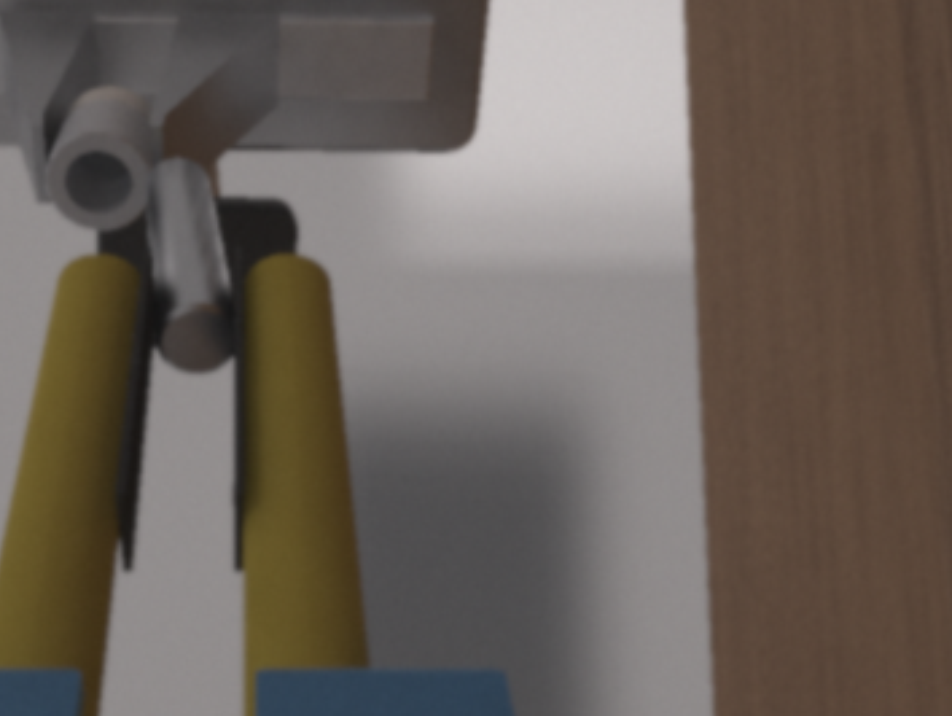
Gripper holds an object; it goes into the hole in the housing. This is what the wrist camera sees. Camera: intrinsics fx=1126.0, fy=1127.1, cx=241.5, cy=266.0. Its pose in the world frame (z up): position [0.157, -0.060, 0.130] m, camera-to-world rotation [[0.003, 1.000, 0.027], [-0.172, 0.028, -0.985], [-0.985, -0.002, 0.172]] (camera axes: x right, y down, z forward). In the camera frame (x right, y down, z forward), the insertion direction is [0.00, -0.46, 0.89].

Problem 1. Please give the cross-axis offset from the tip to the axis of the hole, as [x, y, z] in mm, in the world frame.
[0.0, 2.3, 13.2]

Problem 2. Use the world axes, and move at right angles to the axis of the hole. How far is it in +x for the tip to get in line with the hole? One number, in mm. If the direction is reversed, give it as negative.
0.0

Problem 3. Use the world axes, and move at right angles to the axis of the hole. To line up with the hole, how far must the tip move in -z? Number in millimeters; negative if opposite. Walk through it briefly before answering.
Move right ≈ -13.0 mm, along [0.21, -0.27, -0.94]
Move away from the camera ≈ 3.1 mm, along [0.88, -0.38, 0.30]
z: -13.0 × -0.94 + 3.1 × 0.3 = 13.2 mm
So: -13.2

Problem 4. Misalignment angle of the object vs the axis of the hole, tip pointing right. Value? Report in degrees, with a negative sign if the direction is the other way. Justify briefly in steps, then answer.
Tip at x=177, y=186
50 mm back along its center line: x=198, y=340
If it were straight, that would be at x=157, y=340
The difference has a component of 39.8 px right
At about 7.76 px/mm, that's 39.8 / 7.76 = 5.1 mm
Its back end leans asin(5.1 / 50) = 6° that way, so its tip points left
So: -6

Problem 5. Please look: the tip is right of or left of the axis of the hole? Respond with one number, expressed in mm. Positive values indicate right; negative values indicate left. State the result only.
13.0

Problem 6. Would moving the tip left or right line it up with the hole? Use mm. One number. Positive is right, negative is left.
-13.0

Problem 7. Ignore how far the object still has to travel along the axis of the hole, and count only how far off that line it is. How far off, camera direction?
3.1 mm too close to the camera.

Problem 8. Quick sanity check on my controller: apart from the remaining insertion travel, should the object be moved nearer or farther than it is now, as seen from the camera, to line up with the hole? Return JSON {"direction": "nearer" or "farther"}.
{"direction": "farther"}

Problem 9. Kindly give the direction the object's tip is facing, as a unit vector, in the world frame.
[-0.44, -0.86, 0.26]

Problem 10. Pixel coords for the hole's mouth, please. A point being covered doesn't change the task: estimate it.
x=98, y=182

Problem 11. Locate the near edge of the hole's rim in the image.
x=104, y=151

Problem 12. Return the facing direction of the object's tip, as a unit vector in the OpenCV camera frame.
[-0.10, -0.46, 0.88]

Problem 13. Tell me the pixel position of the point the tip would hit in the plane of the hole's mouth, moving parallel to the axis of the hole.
x=177, y=182
